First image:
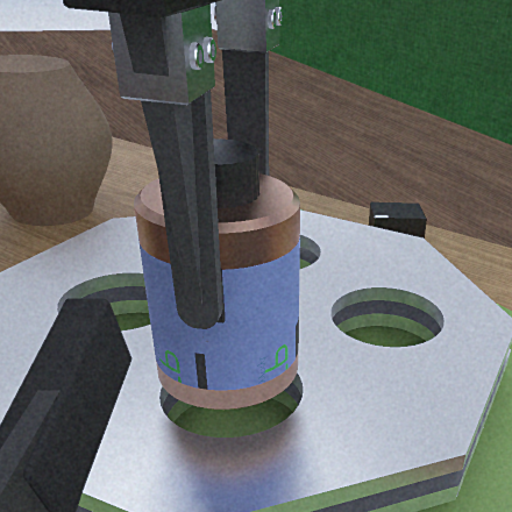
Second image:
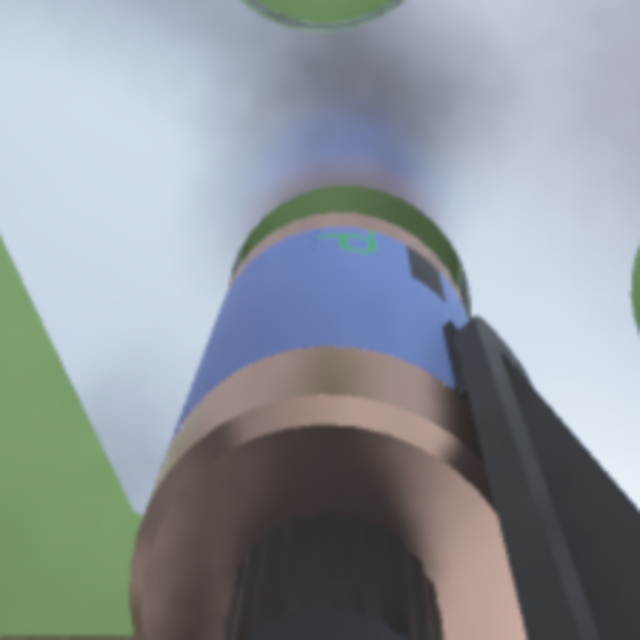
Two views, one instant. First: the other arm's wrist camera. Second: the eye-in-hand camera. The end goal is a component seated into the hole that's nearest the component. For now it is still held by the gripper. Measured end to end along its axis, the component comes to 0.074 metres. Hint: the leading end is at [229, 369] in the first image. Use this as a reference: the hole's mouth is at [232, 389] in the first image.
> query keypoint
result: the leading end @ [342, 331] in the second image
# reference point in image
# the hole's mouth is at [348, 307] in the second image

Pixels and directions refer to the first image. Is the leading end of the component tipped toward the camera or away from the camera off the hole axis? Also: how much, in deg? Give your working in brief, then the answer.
If it were straight, the component would be seen about 54° from end-on
It's seen about 54° from end-on
Its rear end leans 54 - 54 = 0°
=> 0°
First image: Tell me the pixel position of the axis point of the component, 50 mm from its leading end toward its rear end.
[221, 232]
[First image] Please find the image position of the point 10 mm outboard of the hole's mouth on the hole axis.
[231, 366]
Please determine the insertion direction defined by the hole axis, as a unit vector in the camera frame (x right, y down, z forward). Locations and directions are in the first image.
[-0.07, 0.83, 0.55]
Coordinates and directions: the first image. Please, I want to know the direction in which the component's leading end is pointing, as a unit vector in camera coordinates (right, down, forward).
[-0.07, 0.83, 0.55]
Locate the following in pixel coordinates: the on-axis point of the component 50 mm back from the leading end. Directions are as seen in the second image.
[336, 533]
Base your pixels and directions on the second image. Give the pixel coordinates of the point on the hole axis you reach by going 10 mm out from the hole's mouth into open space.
[347, 332]
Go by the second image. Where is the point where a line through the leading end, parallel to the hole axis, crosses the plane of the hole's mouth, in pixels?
[343, 308]
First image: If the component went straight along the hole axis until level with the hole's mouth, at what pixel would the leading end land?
[231, 391]
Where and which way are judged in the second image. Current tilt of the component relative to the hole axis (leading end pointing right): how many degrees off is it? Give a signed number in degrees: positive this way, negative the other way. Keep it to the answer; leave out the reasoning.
0
